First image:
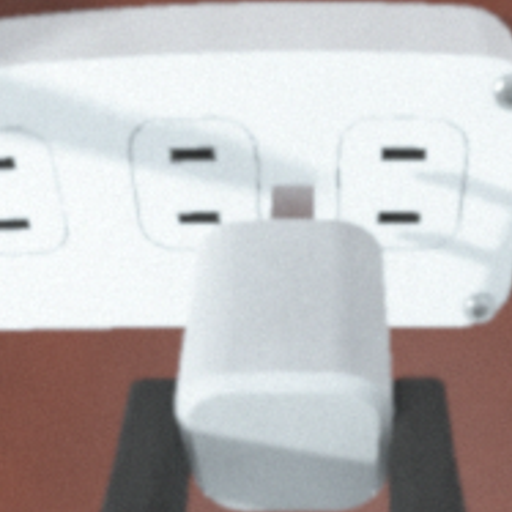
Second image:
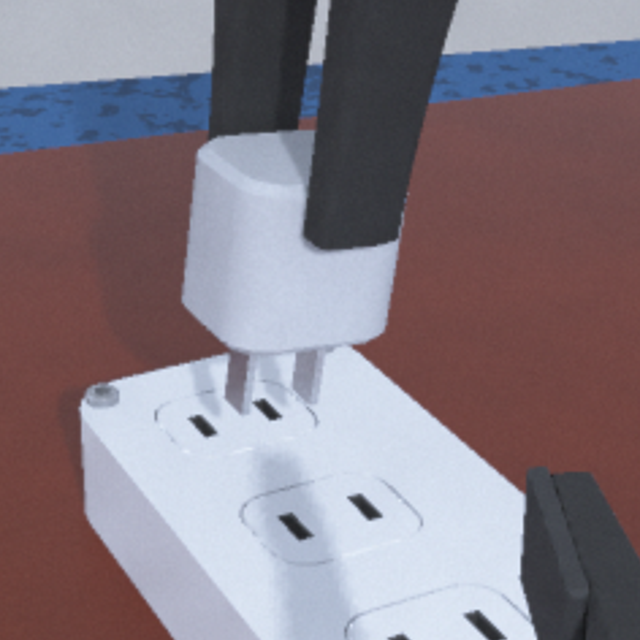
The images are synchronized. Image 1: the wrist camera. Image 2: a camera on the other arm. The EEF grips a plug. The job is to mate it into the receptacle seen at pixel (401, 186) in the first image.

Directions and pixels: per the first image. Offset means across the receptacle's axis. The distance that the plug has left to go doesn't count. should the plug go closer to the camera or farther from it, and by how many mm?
farther from the camera, 3.1 mm
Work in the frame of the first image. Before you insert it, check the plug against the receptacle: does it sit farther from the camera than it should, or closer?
Closer
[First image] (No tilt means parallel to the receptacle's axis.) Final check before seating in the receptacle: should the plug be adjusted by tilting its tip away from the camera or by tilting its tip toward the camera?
It should be adjusted by tilting its tip 7.0° away from the camera.
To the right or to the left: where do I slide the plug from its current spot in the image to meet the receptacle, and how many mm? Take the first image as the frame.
To the right, 17.1 mm
